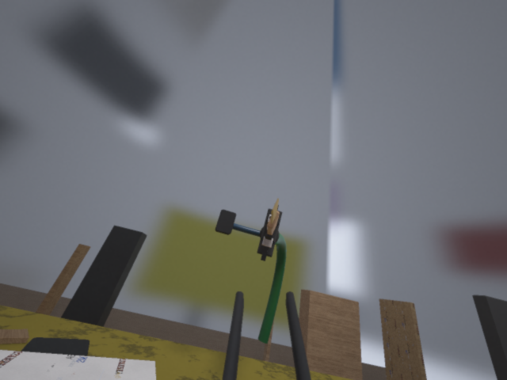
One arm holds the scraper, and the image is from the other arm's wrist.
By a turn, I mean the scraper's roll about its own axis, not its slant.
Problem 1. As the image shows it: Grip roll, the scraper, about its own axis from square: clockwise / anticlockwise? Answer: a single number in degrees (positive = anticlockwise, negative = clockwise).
-11

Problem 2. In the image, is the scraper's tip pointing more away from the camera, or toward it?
toward

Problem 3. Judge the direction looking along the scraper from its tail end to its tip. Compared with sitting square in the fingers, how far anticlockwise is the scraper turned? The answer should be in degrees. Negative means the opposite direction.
11
